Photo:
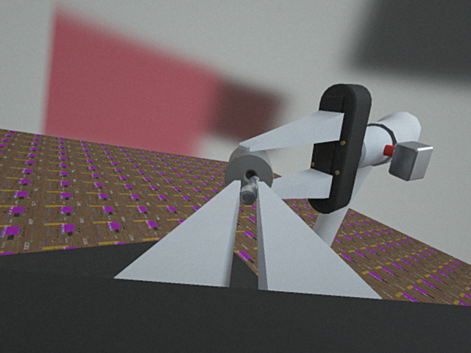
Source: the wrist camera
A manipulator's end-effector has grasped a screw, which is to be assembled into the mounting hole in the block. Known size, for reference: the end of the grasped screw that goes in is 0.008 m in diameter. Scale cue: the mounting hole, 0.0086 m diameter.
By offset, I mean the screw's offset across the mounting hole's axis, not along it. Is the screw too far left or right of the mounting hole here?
right
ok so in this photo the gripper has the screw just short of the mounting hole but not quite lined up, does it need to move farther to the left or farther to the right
farther to the left
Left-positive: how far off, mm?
-3 mm
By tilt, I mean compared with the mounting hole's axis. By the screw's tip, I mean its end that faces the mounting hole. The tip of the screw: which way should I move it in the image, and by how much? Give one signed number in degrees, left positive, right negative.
9°
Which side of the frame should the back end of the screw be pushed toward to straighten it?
Right
